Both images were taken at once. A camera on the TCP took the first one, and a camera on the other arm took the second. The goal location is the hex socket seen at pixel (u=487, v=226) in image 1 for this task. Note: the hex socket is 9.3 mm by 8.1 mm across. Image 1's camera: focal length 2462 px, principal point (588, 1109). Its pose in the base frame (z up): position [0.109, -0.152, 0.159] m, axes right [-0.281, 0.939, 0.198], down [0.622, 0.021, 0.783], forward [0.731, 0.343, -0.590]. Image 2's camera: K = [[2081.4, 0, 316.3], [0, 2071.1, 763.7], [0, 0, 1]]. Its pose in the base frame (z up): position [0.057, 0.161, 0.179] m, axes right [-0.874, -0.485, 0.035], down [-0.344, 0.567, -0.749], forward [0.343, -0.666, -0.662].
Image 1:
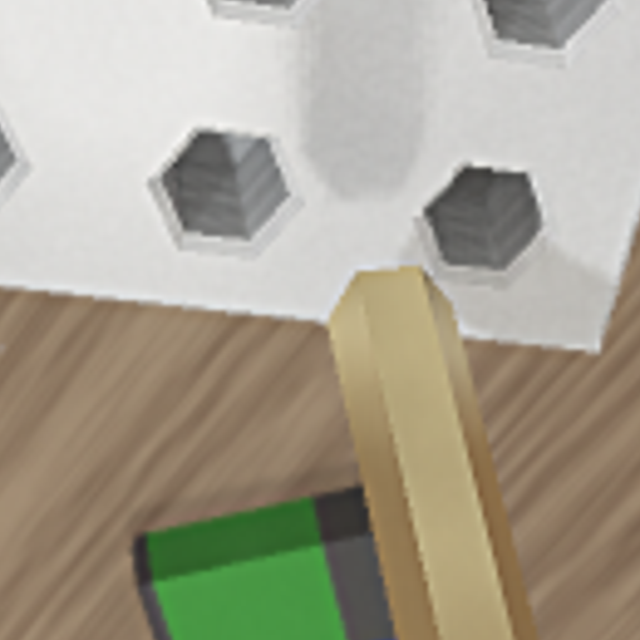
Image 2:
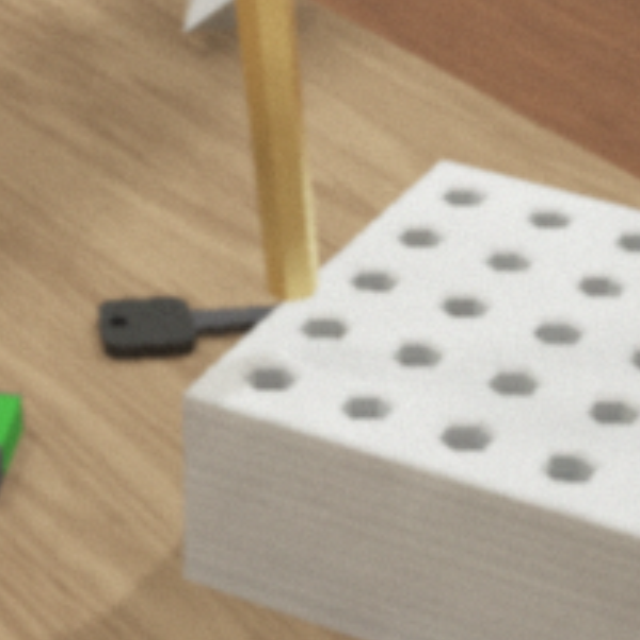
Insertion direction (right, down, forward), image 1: [-0.20, -0.78, 0.59]
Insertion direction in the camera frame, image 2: [-0.03, 0.75, 0.66]
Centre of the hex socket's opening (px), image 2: (270, 375)
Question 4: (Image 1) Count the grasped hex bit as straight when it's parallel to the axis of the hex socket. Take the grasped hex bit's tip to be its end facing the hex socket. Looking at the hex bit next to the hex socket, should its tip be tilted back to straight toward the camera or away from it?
Its tip should be tilted back away from the camera.
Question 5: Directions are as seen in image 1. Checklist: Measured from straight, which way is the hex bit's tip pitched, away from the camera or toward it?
The tip is pitched 7° toward the camera.
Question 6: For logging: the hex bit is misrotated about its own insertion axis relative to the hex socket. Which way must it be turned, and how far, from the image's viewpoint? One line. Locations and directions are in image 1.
clockwise 15 degrees
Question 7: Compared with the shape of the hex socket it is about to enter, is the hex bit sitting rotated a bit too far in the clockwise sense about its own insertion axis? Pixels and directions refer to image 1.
No
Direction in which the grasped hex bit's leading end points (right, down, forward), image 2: [0.09, 0.76, 0.65]
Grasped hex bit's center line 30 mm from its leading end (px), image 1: (466, 632)
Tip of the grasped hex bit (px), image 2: (294, 292)
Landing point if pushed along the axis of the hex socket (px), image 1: (366, 219)
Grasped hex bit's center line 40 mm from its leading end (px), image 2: (270, 54)
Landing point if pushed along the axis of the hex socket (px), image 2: (292, 350)
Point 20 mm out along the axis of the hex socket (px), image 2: (273, 265)
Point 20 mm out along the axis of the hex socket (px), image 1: (537, 393)
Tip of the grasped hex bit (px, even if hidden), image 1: (388, 307)
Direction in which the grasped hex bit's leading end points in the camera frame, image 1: [-0.20, -0.85, 0.49]
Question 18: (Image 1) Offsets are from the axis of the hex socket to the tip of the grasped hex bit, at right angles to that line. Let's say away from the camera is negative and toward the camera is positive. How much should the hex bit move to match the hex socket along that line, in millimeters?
-3.3 mm
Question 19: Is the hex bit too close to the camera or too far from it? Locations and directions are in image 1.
Too close
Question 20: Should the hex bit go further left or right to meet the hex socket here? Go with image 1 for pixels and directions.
right
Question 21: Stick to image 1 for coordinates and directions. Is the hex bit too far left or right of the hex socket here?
left
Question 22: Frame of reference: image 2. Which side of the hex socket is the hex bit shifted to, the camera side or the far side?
The far side, 8.2 mm.
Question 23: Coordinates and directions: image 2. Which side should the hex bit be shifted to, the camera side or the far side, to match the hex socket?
The camera side, 8.2 mm.
